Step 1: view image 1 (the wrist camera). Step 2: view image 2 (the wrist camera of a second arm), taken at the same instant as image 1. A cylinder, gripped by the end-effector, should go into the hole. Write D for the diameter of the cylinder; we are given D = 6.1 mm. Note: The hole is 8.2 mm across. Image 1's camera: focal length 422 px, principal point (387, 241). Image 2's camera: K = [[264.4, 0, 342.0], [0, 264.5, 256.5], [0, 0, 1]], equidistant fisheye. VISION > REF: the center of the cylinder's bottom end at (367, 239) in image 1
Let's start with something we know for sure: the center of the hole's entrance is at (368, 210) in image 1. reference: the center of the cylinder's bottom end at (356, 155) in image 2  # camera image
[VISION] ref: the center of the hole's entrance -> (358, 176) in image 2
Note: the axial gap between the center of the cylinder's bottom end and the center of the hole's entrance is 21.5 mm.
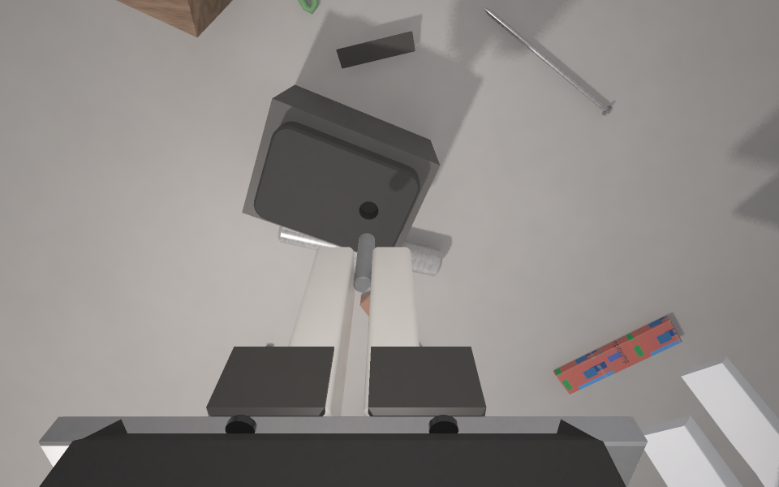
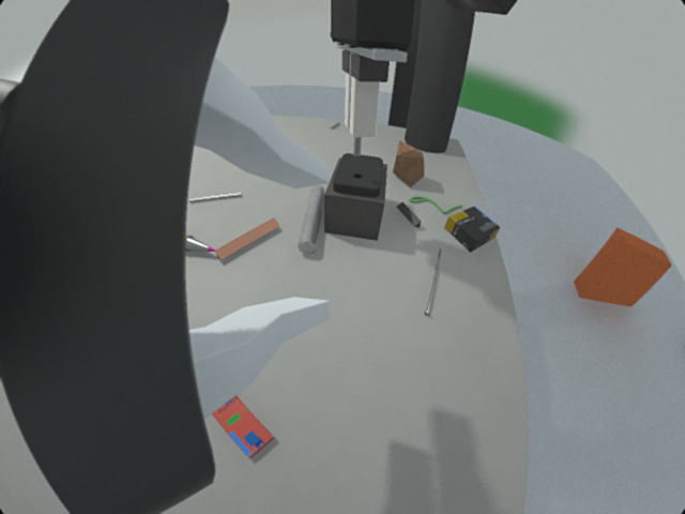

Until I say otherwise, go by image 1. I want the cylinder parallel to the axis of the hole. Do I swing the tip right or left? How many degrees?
0°
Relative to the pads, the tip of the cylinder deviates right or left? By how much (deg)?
0°
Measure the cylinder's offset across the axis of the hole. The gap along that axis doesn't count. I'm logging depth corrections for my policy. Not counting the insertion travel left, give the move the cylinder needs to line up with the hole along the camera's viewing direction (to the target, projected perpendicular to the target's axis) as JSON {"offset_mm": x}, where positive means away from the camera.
{"offset_mm": -3}
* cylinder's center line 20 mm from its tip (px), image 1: (364, 267)
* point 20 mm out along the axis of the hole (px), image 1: (366, 231)
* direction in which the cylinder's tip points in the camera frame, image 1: [0.00, -0.48, 0.88]
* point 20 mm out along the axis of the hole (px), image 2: (359, 156)
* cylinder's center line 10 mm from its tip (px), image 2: (357, 144)
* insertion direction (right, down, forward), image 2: [-0.05, 0.66, 0.75]
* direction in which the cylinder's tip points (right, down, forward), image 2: [-0.02, 0.66, 0.75]
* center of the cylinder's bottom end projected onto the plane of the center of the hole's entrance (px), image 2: (355, 176)
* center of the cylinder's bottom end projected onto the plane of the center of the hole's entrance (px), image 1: (369, 216)
